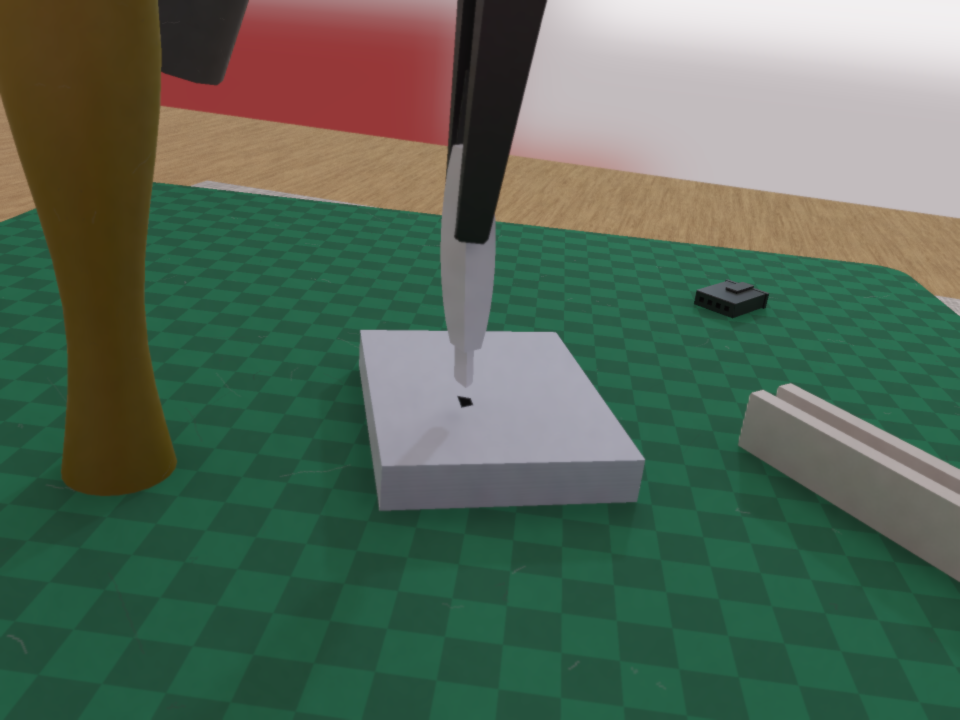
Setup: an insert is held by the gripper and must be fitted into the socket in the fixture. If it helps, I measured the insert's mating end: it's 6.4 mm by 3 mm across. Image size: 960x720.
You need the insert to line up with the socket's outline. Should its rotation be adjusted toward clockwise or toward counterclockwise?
It should be adjusted toward clockwise.

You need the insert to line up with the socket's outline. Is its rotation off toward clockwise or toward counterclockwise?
It's off toward counterclockwise.

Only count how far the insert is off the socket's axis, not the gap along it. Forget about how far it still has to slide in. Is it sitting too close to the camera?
Yes

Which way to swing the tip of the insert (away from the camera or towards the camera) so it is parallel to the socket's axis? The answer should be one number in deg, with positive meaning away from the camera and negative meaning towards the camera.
-2
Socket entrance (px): (465,401)
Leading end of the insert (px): (464,383)
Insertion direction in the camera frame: [-0.09, 0.91, 0.41]
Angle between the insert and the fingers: 8 deg
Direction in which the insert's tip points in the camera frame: [-0.03, 0.90, 0.45]
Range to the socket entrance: 23.5 cm
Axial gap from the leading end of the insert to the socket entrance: 7.3 mm
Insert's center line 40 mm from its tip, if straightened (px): (477,242)
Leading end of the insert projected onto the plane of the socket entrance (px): (462,407)
